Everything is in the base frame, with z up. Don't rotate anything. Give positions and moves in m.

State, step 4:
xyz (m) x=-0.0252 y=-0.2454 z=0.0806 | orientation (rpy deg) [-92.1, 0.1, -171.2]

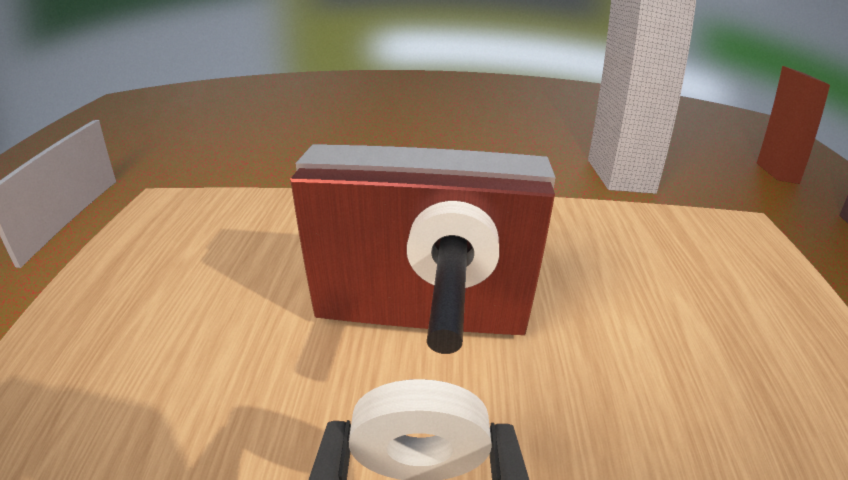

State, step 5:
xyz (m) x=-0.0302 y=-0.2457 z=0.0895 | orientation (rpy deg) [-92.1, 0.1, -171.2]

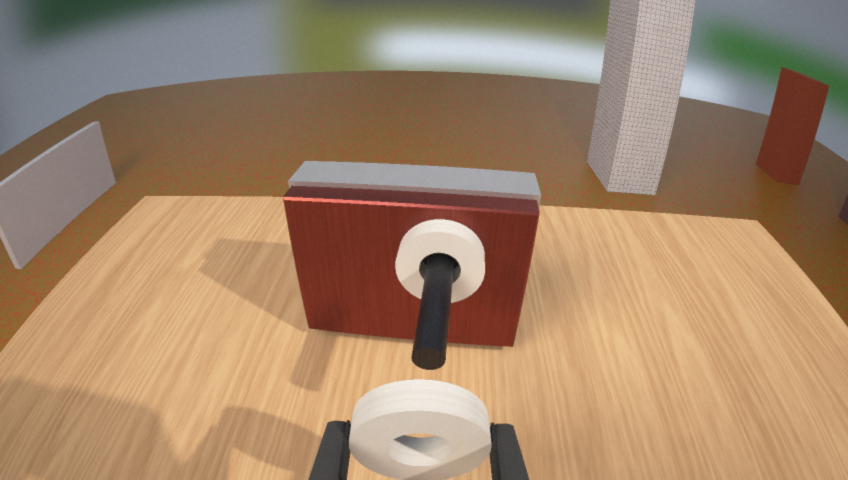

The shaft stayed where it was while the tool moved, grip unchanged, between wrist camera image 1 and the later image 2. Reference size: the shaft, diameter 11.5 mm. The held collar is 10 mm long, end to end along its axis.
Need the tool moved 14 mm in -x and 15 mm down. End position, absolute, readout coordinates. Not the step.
x=-0.0442 y=-0.2457 z=0.0745
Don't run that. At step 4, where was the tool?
x=-0.0252 y=-0.2454 z=0.0806
